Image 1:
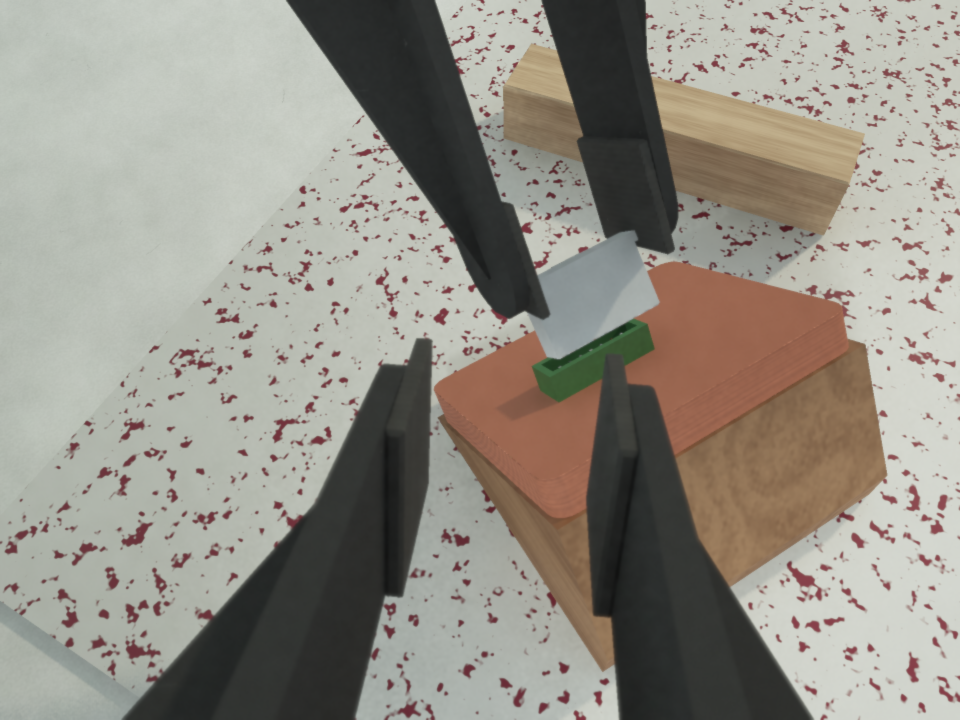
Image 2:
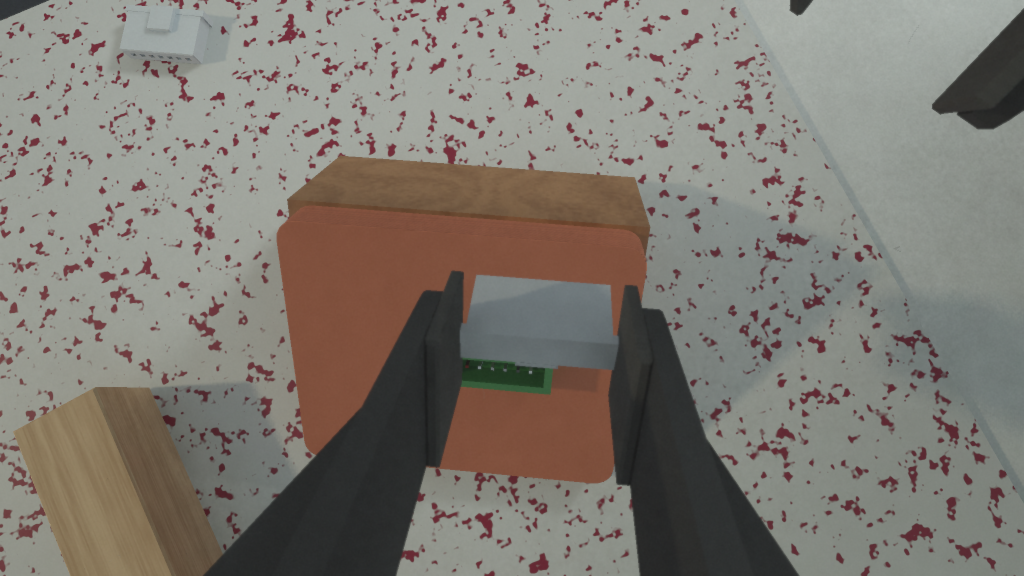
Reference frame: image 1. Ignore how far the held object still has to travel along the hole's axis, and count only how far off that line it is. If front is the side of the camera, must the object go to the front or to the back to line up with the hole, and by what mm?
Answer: To the back, 33 mm.
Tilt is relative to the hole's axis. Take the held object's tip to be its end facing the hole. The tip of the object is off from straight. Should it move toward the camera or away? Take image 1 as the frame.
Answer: away
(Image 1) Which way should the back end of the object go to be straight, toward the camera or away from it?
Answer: Toward the camera, by 11.2°.
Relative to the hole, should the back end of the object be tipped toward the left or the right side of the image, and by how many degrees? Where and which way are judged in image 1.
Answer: Toward the right side, 5.5 degrees
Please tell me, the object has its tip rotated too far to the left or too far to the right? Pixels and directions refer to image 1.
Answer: Too far to the right.
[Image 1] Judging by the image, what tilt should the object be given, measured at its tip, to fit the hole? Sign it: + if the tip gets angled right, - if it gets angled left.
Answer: -5.5°
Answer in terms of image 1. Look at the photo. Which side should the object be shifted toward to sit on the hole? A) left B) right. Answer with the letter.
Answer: A
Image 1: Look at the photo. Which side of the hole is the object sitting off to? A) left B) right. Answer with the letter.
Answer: B
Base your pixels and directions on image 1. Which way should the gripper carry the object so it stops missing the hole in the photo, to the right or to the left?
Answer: It should carry it to the left.
